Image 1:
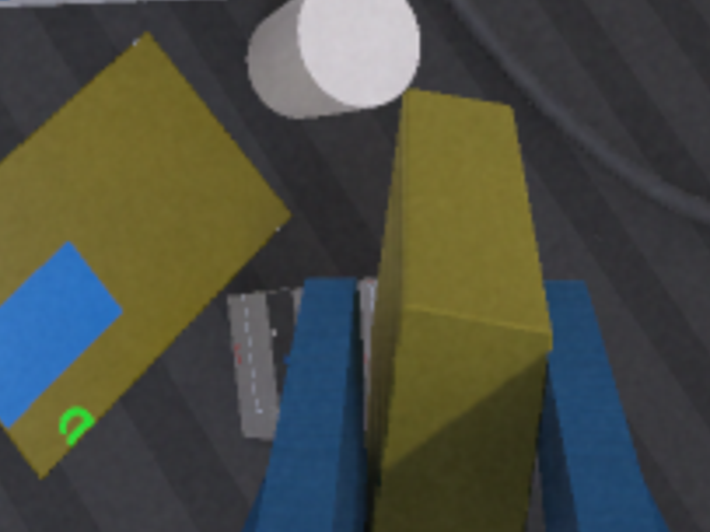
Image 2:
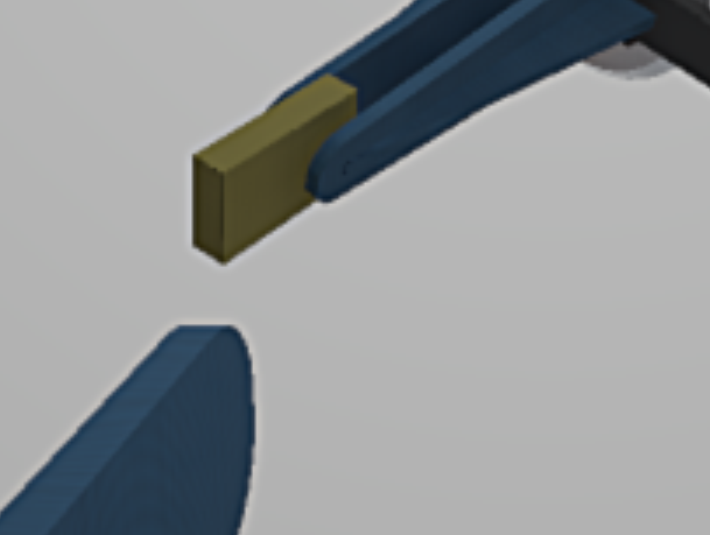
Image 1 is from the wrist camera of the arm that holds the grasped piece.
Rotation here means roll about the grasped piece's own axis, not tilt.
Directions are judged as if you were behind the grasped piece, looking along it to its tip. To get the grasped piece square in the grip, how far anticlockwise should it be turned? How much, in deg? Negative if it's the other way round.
10

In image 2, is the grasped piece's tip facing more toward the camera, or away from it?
Toward
